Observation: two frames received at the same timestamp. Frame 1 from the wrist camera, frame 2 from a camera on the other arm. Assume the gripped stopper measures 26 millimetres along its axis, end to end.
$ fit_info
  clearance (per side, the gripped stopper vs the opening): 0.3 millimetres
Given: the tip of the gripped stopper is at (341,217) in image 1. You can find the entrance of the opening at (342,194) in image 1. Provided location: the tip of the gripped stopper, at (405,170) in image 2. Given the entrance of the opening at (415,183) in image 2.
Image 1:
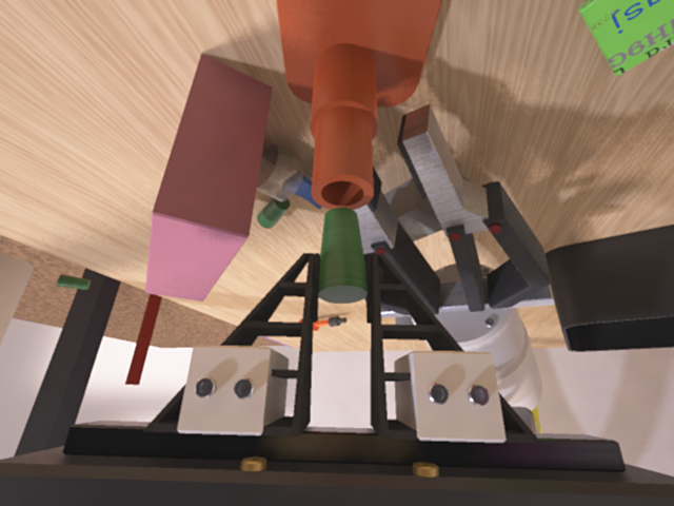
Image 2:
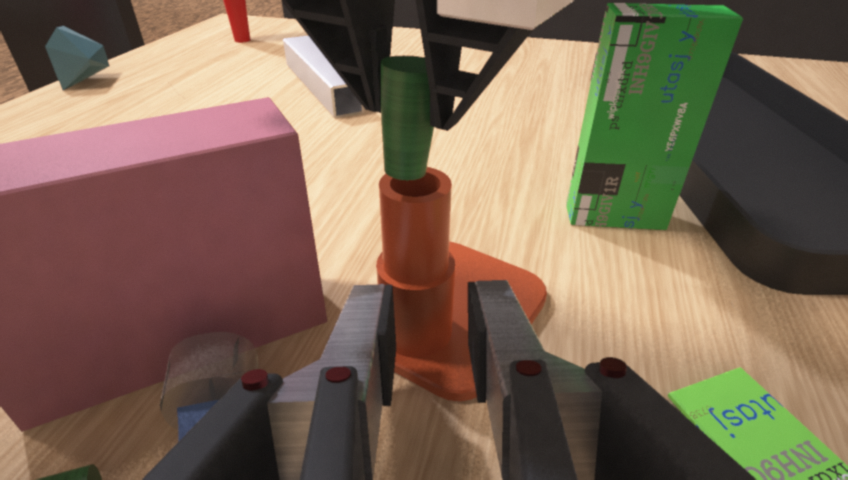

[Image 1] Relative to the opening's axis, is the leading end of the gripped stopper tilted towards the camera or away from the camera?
away
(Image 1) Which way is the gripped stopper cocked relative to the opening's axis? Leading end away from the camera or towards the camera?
away
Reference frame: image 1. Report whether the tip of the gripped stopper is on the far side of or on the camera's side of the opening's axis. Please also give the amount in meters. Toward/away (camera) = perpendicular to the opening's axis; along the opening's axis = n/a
far side, 0.0042 m
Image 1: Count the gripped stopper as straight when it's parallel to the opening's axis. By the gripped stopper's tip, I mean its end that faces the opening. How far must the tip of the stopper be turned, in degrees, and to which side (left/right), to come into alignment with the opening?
2 degrees, right
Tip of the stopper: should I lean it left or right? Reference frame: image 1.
Right.
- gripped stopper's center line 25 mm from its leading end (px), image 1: (342,292)
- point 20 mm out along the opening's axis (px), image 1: (341,253)
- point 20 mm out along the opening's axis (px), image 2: (414,109)
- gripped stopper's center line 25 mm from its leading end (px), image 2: (411,67)
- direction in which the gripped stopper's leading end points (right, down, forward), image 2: [-0.08, 0.82, 0.57]
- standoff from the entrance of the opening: 0.0057 m
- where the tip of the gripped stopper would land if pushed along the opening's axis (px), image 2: (405,190)
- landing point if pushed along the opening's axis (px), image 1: (341,202)
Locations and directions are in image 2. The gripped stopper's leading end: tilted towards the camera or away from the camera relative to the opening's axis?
towards
